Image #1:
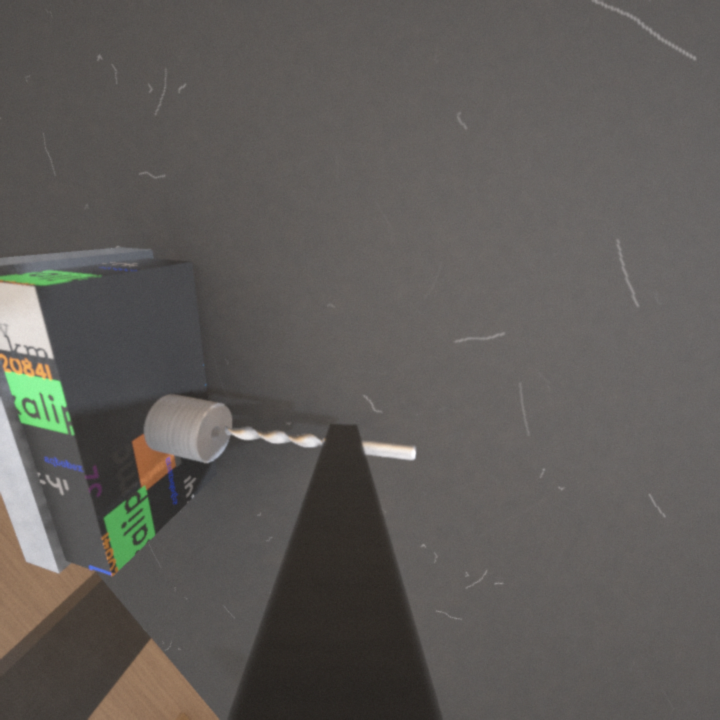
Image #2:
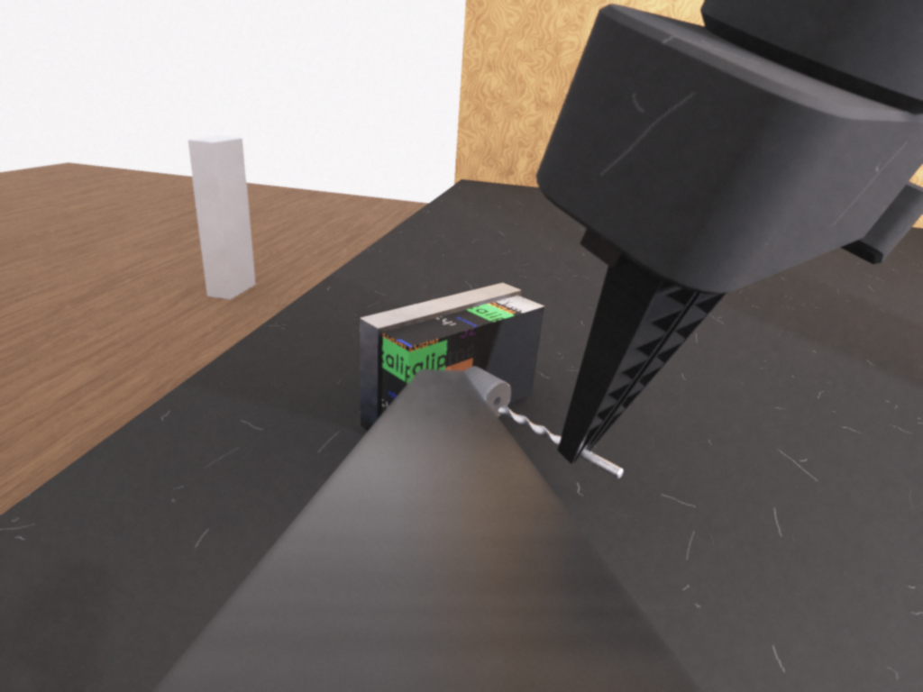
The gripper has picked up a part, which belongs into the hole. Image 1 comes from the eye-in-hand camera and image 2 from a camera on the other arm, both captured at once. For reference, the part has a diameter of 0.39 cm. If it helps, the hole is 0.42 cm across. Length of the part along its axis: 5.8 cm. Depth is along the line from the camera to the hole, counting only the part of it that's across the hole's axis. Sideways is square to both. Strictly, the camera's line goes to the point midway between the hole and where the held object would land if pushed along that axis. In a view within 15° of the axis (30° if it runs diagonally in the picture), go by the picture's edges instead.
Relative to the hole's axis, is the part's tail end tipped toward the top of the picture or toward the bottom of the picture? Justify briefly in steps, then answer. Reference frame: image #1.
Leading end at [227, 430]
50 mm back along its center line: [387, 449]
If it were straight, that would be at [385, 463]
The difference has a component of 14.1 px toward the top of the picture
At about 3.73 px/mm, that's 14.1 / 3.73 = 3.8 mm
Its tail end leans asin(3.8 / 50) = 4° that way, so its leading end points toward the bottom of the picture
Answer: up
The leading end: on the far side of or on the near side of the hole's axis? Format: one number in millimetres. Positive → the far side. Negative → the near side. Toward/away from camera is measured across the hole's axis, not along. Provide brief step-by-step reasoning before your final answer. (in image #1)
Image #1: leading end at [227, 430], hole at [215, 432]
Image #2: leading end at [501, 408], hole at [497, 401]
Let g be the gap along the axis, d the offset away from image #1's camera, and s the offset downward in image #1
s ≈ -1.3 mm
In image #1 it looks 3.1 mm out along the axis: 0.84 g + 0.54 d = 3.1
In image #2 it looks 1.9 mm across the axis (down is positive): 1.0 d + 0.01 s = 1.9
Solving: g = 2.5 mm, d = 1.9 mm
Answer: 1.9
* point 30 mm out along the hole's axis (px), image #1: [306, 452]
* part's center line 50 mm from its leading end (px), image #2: [602, 464]
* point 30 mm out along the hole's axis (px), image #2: [552, 432]
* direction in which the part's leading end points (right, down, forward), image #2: [-0.73, -0.37, 0.58]
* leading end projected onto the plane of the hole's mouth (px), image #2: [496, 406]
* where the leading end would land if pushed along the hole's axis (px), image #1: [220, 429]
